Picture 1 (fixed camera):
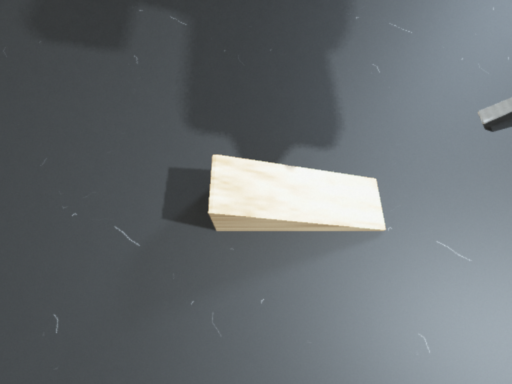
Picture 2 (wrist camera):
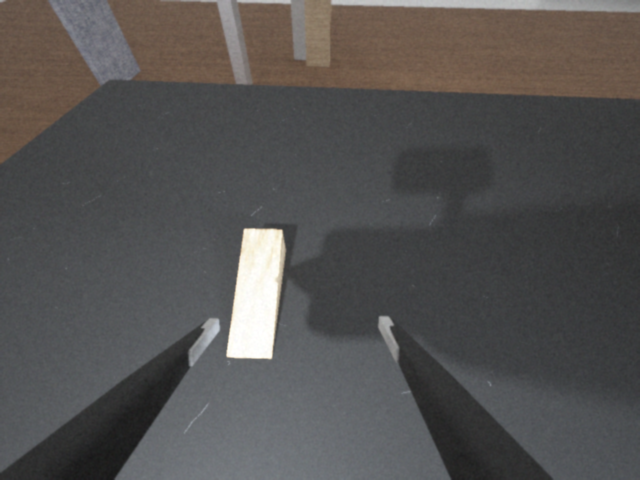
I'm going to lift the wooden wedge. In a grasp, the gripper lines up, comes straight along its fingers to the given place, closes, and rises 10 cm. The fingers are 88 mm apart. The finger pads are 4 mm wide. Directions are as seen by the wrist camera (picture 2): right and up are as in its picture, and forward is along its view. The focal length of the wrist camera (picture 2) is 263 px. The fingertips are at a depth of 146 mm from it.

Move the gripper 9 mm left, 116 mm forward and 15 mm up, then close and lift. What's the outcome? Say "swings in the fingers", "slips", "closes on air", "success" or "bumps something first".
bumps something first
